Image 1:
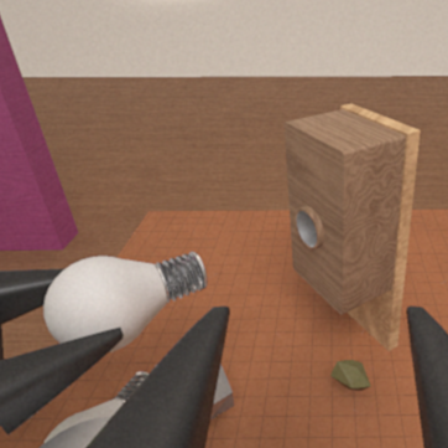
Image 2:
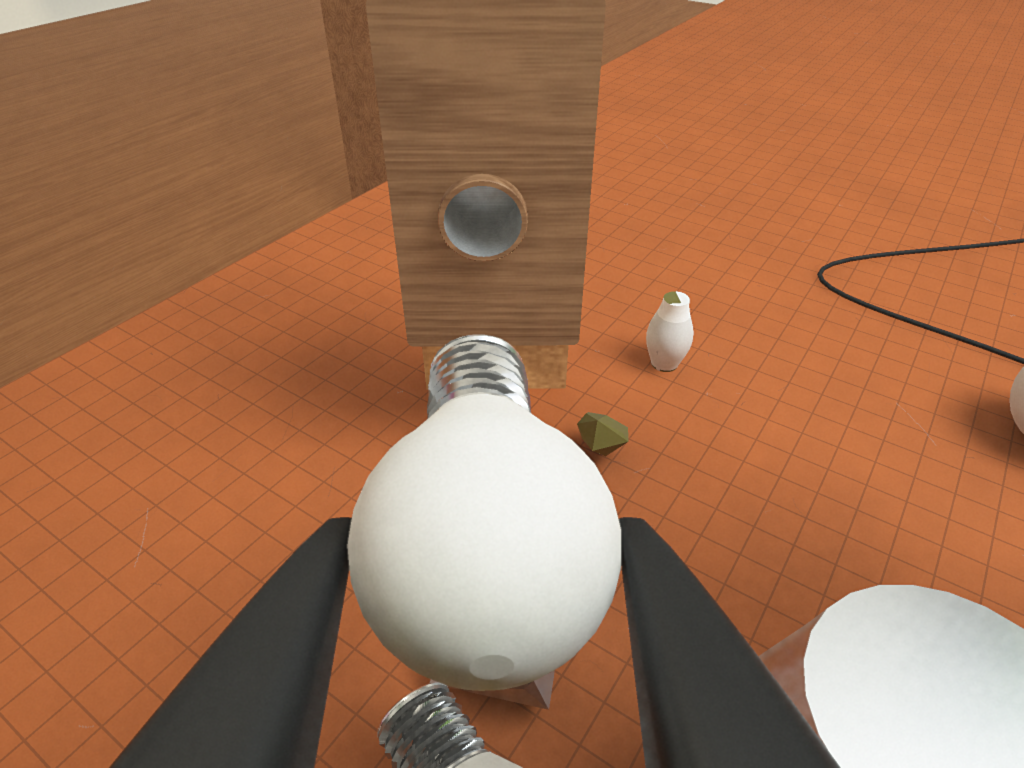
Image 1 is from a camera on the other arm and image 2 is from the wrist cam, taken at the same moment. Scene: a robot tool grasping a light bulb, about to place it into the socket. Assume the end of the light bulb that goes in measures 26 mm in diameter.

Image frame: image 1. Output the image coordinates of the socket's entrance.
(306, 228)
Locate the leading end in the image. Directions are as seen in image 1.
(199, 269)
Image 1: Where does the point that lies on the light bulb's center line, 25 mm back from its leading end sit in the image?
(160, 283)
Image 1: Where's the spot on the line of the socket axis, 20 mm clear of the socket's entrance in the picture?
(282, 237)
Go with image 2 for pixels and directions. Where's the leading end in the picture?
(477, 372)
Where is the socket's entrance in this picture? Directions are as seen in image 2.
(482, 222)
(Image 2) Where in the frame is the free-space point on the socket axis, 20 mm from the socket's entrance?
(481, 251)
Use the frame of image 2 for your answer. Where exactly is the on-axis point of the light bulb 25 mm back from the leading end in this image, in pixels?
(480, 434)
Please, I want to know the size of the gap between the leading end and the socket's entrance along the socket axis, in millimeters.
80.7
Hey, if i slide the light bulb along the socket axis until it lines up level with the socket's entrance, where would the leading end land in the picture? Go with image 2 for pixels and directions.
(482, 225)
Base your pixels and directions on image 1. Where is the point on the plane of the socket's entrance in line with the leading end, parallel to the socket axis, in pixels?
(306, 230)
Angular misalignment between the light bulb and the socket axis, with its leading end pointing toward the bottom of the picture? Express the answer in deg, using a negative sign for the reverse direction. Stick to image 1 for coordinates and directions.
1
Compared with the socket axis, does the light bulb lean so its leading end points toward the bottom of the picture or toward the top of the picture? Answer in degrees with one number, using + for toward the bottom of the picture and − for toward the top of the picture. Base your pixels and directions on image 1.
1
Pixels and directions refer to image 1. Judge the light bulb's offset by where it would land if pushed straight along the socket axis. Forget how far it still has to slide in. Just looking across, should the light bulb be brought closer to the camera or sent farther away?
closer
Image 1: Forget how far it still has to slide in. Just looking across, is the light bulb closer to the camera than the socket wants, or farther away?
farther away
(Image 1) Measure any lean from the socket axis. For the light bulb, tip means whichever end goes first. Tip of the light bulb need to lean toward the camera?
Yes
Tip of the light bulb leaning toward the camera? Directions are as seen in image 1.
No
